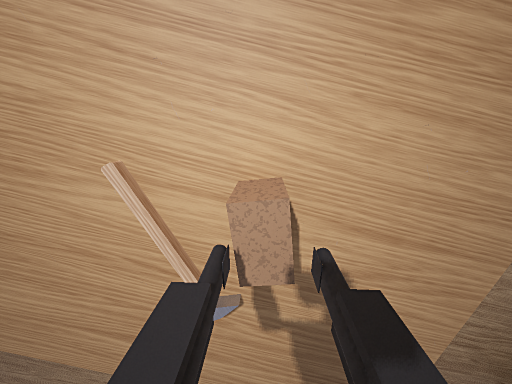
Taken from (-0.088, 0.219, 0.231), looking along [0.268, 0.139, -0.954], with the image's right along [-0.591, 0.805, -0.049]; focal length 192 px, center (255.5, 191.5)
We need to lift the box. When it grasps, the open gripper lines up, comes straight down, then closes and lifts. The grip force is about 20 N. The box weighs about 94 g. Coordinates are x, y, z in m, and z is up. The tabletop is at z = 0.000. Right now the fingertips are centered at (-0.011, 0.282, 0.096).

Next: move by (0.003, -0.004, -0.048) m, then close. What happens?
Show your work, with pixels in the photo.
Open fingertips: (232, 229) and (296, 230)
Their height above the table: 0.048 m
Way in: clear.
The fingers overlap it by 0.031 m from their tips.
Width at the pads: 0.056 m
Once gripped, the pads press on it about 5° from head-on.
Weight: about 94 g
Center of mass: (263, 226), 0.001 m horizontally from the middle of where it's gripped
The pads can hold that.
Answer: It's held firmly, and lifts cleanly.
